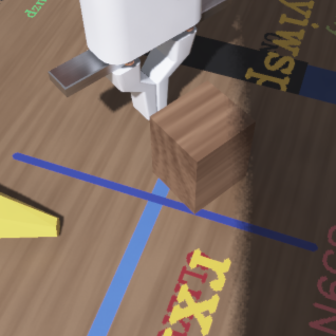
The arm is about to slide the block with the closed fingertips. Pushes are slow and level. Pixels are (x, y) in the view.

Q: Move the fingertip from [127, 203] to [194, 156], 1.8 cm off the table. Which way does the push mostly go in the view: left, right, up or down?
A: right

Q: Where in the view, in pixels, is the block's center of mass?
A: [200, 148]

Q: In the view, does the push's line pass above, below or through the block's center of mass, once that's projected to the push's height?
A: Through it

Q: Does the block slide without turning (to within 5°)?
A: Yes.
